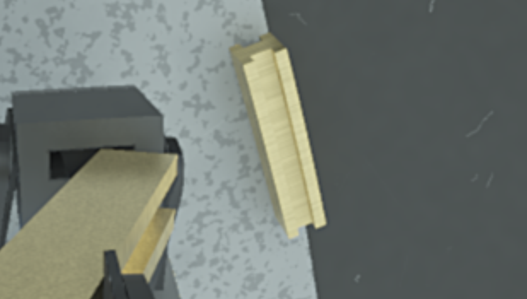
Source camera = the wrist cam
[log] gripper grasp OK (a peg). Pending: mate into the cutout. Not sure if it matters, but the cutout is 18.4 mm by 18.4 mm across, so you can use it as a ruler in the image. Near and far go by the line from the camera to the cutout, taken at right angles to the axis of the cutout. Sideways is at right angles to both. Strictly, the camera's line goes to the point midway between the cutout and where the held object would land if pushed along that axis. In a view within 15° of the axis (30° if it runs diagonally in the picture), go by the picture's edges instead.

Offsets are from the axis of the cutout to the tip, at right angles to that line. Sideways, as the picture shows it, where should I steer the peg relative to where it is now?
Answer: Further left
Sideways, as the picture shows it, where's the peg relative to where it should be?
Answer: Too far right
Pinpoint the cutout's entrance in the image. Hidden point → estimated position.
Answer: (92, 189)
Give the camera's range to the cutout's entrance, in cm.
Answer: 17.5 cm
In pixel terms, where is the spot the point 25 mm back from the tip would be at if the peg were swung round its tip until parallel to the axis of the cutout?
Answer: (163, 232)
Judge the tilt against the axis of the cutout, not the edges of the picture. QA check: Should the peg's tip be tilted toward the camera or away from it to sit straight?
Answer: The tip should be tilted 12.4° toward the camera.
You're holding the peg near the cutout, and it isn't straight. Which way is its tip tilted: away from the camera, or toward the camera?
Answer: away
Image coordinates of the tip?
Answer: (138, 188)
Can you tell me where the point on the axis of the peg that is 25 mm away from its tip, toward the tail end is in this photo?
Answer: (112, 225)
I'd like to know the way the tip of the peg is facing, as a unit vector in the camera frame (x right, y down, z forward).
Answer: [0.27, -0.32, 0.91]
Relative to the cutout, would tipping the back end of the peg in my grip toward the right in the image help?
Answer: Yes
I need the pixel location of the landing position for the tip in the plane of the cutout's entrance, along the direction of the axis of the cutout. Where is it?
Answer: (134, 182)
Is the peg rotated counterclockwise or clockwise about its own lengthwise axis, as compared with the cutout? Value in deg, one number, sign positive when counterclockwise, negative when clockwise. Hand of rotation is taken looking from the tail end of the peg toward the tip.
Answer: -1.9
